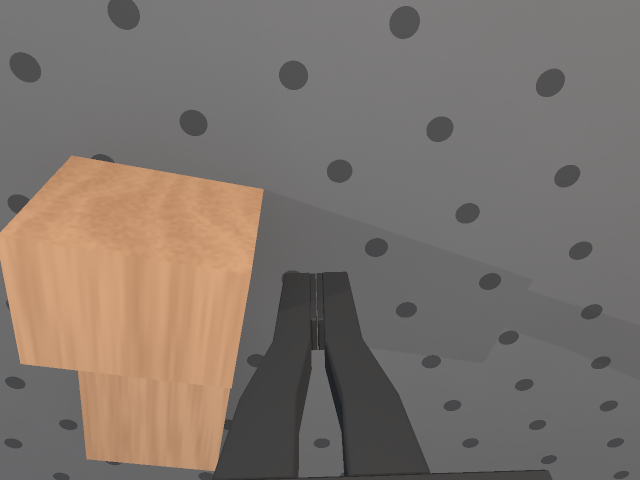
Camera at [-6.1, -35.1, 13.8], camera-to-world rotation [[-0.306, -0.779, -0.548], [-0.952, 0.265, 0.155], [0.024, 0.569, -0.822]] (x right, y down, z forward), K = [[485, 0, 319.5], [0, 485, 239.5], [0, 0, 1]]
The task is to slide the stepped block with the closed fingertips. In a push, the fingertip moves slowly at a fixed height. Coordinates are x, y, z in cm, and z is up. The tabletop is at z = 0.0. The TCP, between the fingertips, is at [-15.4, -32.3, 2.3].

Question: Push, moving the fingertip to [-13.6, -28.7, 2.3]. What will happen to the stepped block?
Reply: It slides, and turns counterclockwise by about 20° (seen from above).

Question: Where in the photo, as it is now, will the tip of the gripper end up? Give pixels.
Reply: [183, 275]

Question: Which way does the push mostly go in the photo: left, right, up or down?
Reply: left

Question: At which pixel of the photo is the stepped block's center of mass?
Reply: [153, 319]

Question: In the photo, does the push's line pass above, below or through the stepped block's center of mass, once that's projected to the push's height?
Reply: Above it

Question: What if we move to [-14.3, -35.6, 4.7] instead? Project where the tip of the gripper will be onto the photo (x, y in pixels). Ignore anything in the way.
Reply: [434, 283]

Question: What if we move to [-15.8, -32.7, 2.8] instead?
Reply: [333, 304]

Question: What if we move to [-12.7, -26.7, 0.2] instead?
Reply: [130, 227]
